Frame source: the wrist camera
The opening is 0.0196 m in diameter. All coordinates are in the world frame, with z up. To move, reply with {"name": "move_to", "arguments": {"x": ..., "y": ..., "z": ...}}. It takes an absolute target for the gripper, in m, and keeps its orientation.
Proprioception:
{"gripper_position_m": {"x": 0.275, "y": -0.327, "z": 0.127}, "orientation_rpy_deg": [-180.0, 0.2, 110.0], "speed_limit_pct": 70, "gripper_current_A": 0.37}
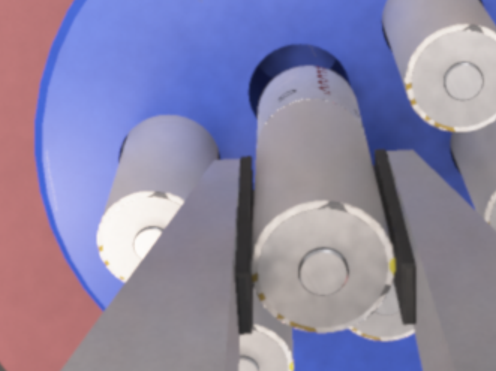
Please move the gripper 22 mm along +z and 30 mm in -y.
{"name": "move_to", "arguments": {"x": 0.275, "y": -0.357, "z": 0.149}}
